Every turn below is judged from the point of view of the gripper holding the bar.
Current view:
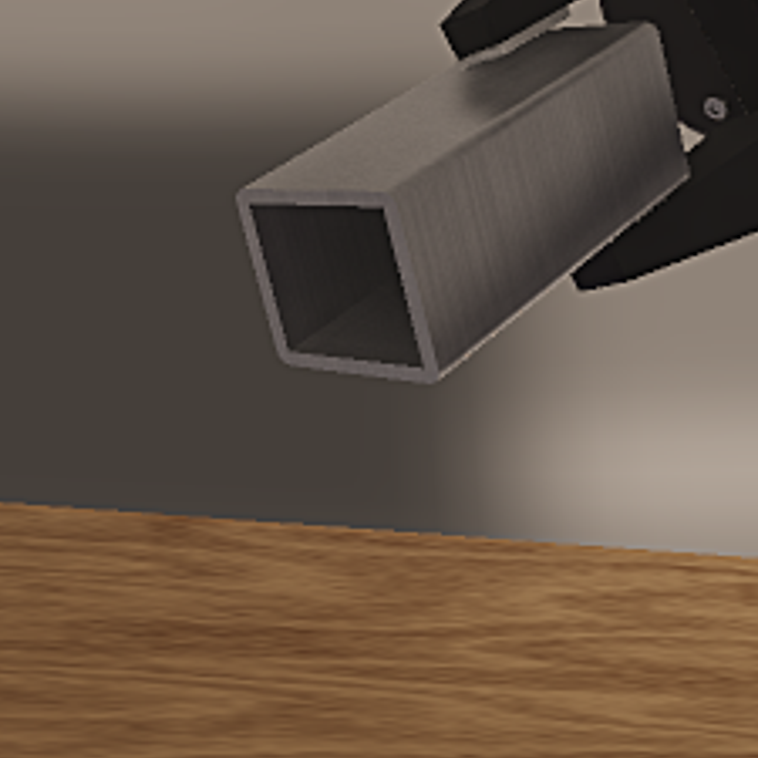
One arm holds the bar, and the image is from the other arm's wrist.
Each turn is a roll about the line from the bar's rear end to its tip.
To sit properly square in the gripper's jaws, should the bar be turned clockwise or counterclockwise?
clockwise

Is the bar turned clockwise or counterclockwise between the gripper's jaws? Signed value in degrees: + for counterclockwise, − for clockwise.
16
